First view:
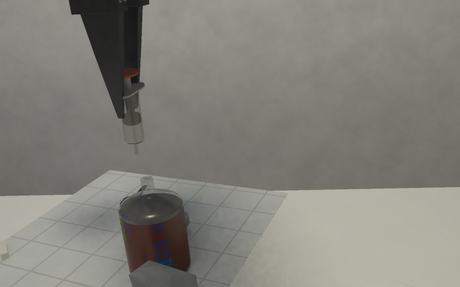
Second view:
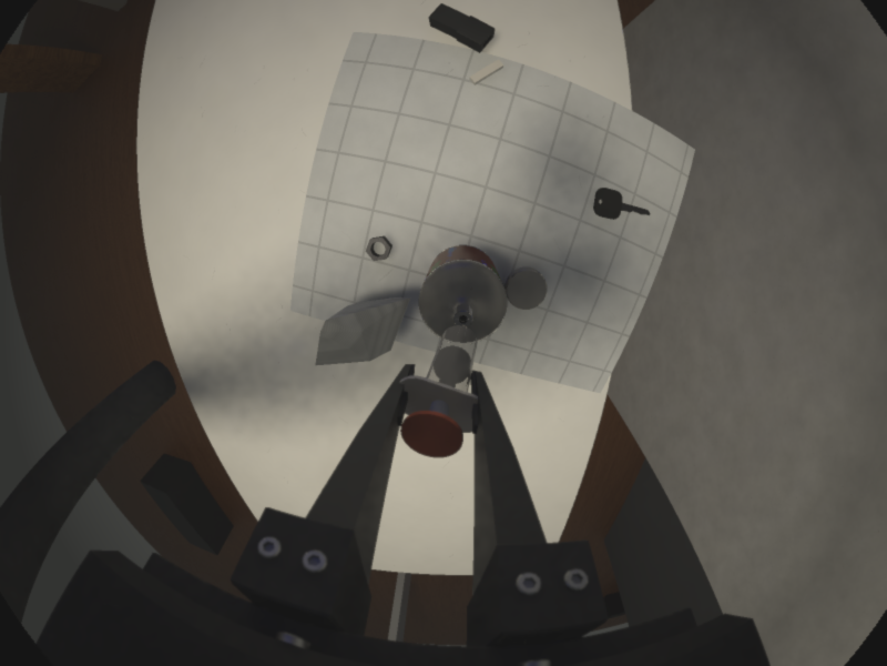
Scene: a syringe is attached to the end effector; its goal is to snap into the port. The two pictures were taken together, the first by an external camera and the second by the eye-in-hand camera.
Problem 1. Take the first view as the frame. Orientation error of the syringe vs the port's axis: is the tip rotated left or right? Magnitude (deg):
Left, 1.2 deg

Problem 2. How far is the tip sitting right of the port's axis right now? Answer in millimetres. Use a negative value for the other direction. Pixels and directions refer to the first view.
-5

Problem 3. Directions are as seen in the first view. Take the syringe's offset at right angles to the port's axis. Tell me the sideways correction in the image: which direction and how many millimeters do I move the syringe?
Right, 5 mm

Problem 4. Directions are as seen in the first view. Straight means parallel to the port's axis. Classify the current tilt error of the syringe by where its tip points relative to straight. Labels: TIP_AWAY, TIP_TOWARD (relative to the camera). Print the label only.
TIP_AWAY

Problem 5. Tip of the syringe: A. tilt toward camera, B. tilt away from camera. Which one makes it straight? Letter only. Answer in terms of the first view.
A

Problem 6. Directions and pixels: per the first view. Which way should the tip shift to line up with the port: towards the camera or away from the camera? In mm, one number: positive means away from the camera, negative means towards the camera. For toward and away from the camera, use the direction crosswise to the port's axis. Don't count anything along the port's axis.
-2

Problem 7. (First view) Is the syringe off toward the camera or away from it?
away

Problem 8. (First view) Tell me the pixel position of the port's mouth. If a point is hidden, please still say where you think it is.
(146, 178)

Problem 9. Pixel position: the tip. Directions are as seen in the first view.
(136, 153)

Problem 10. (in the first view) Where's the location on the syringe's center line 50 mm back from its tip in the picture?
(129, 102)

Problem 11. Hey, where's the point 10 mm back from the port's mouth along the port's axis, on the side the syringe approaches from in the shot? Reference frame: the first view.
(144, 168)

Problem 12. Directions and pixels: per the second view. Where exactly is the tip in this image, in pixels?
(463, 327)

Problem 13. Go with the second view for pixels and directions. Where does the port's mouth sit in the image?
(463, 319)

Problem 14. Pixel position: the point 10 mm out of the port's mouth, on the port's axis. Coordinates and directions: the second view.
(463, 326)

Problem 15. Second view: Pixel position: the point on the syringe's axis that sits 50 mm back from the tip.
(446, 386)

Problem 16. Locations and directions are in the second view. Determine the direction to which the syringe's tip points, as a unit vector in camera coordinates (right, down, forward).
[0.17, -0.44, 0.88]

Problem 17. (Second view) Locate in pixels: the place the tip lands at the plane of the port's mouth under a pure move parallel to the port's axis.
(463, 311)

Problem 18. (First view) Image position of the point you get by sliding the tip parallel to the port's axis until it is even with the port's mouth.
(140, 178)
